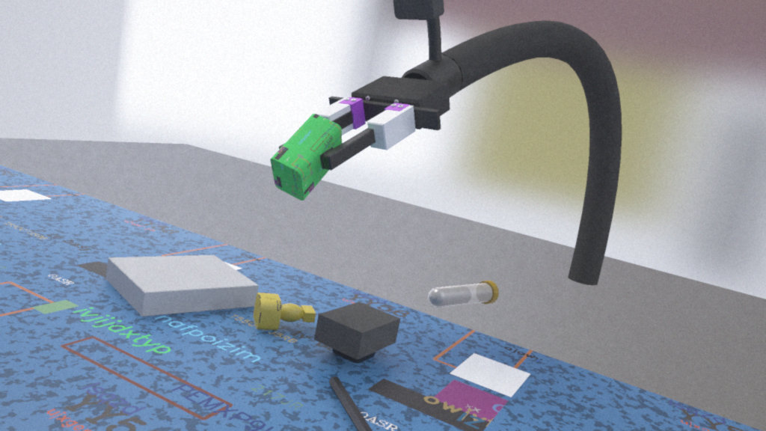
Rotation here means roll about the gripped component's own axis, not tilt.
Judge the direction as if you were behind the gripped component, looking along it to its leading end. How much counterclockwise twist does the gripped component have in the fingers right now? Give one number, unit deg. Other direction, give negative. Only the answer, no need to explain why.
21
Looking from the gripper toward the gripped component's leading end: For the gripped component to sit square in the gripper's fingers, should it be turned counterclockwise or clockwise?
clockwise
